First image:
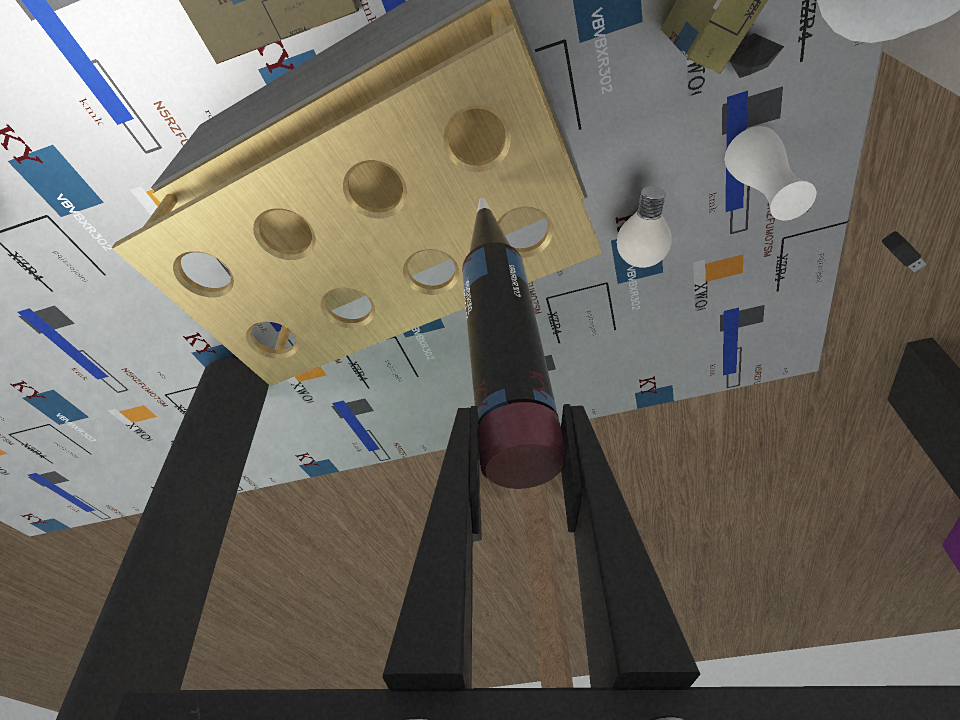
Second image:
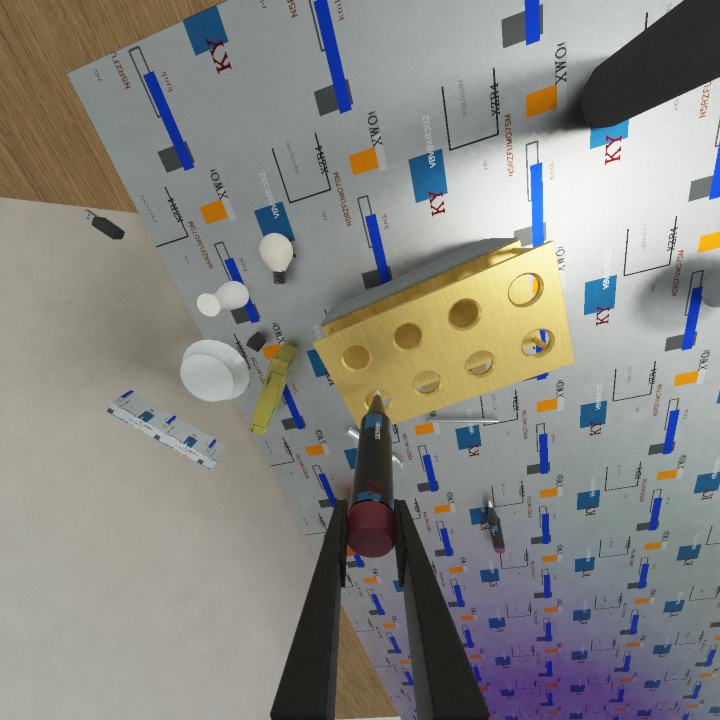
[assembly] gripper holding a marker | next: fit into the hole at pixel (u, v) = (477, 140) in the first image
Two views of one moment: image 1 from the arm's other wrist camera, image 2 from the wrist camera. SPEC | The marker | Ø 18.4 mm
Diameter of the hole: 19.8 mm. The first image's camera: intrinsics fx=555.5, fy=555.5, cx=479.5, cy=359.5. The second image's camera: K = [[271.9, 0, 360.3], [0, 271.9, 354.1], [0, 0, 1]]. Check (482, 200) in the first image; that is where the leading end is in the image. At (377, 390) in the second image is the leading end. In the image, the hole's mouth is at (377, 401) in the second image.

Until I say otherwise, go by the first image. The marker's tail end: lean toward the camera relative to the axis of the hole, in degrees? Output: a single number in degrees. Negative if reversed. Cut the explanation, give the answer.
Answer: -0.2
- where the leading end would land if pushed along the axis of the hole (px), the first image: (480, 184)
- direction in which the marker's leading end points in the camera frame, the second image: [0.08, -0.38, 0.92]
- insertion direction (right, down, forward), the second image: [0.04, -0.39, 0.92]

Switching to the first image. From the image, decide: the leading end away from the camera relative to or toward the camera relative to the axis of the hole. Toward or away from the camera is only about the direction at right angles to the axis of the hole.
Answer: away
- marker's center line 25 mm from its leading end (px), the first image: (488, 240)
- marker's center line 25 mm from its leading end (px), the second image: (376, 410)
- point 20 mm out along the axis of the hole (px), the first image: (479, 167)

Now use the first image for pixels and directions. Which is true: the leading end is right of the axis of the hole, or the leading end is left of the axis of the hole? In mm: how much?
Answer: 0 mm

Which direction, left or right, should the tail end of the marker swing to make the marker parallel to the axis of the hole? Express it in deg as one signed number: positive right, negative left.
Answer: -2.5

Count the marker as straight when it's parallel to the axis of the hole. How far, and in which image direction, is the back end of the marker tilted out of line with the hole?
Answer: 2.5° to the right
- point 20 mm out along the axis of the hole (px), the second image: (378, 416)
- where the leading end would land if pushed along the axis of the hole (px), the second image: (377, 383)
